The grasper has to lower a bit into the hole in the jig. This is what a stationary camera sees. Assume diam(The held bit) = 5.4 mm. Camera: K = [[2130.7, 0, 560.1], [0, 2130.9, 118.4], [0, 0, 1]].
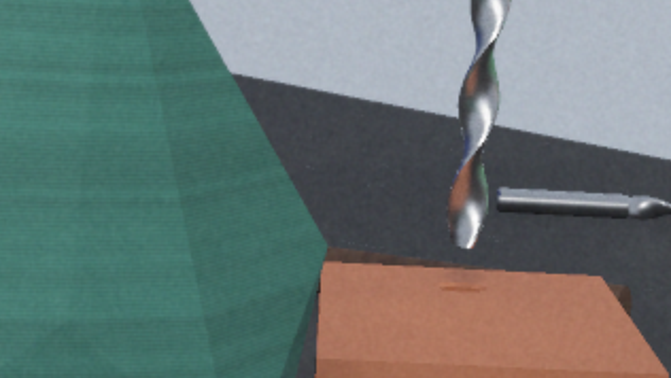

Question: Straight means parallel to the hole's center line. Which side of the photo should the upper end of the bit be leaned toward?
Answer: The left.
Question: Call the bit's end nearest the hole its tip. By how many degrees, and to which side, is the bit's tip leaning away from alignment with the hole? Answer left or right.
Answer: 2.7 degrees, left
